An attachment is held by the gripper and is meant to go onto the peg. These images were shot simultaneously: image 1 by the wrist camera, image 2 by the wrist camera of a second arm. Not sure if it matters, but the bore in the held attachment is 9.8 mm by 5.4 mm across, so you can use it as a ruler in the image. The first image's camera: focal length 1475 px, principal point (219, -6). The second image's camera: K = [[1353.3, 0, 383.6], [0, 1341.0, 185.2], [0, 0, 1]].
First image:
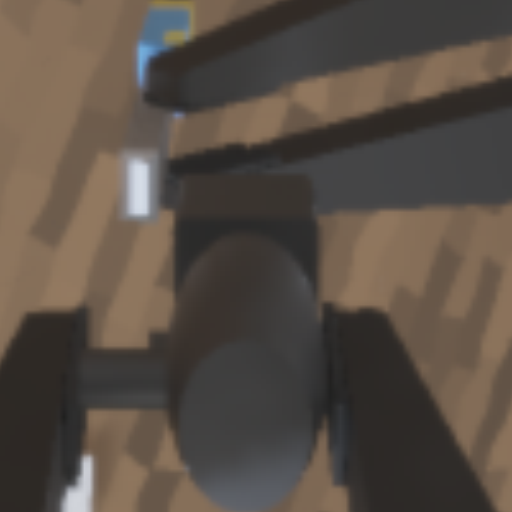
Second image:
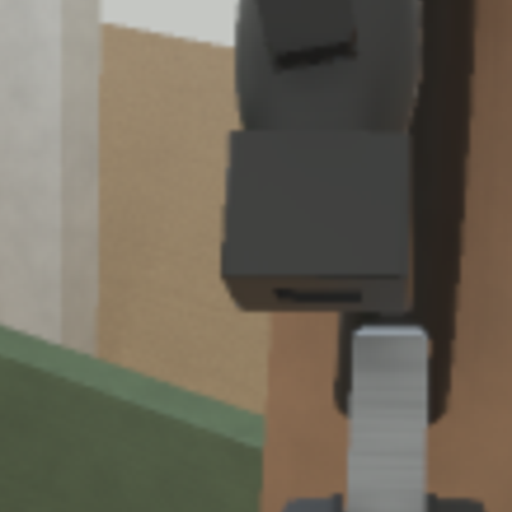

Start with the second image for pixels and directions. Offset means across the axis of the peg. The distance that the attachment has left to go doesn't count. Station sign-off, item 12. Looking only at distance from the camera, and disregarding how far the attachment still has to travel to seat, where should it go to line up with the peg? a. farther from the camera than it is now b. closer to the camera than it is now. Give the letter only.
a

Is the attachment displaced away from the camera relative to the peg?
No

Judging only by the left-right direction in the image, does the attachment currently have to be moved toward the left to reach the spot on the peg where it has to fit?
No

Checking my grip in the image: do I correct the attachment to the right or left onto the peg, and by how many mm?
Right, 8.9 mm
